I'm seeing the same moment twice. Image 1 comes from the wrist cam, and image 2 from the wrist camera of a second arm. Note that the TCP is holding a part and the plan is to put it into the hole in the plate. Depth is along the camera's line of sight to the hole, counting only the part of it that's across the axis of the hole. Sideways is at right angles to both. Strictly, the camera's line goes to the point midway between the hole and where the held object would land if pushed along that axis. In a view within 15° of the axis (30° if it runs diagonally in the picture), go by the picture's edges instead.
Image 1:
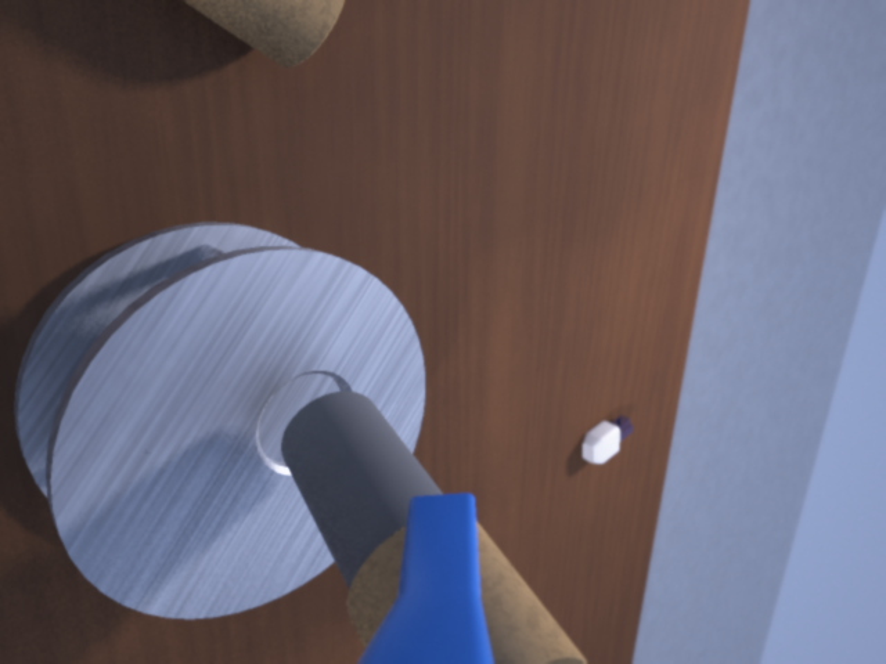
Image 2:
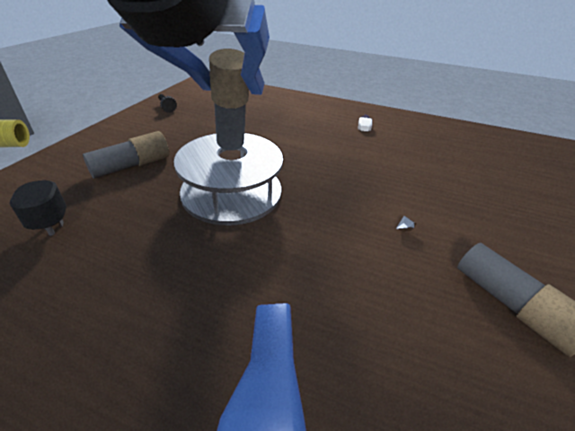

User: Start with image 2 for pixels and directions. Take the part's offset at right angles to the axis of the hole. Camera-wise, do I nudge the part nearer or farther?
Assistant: nearer

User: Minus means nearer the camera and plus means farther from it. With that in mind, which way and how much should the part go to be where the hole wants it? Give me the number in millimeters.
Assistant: -1.0 mm

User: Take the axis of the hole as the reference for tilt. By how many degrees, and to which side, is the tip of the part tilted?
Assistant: 2° to the left

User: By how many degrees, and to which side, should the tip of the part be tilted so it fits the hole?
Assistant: 2° to the right

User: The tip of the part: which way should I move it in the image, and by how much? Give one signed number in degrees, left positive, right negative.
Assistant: -2°

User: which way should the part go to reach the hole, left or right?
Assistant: right

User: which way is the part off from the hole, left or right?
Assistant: left

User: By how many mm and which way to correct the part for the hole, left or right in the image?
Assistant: 1.2 mm right

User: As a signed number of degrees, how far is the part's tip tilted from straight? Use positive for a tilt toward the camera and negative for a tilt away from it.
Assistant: -14°

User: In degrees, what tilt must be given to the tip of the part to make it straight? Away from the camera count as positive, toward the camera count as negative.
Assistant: -14°

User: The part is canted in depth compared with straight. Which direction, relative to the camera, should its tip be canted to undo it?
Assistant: Toward the camera
